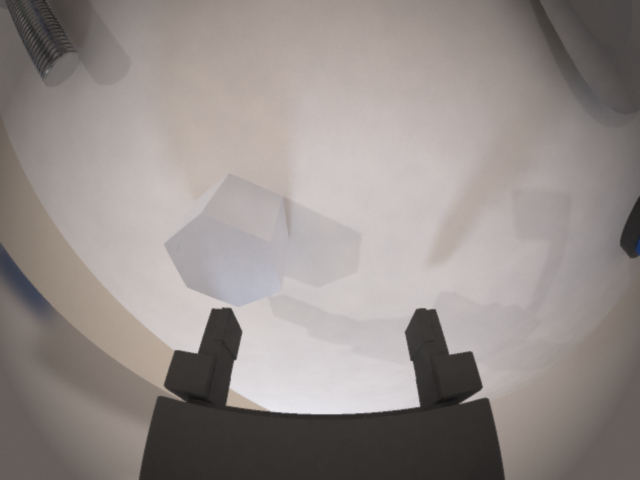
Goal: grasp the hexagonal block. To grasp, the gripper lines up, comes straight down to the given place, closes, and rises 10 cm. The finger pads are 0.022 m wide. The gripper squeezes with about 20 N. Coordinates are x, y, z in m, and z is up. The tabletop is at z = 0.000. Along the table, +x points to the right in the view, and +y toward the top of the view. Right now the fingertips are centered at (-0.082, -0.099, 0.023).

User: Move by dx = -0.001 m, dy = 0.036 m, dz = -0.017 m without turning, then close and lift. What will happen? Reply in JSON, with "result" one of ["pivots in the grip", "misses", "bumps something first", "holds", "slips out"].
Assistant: {"result": "bumps something first"}
